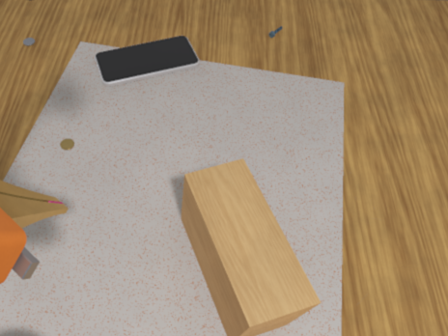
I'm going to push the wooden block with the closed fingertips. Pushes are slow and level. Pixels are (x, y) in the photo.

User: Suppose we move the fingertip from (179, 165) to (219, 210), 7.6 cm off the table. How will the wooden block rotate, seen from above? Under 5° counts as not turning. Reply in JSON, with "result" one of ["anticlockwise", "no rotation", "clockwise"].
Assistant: {"result": "no rotation"}
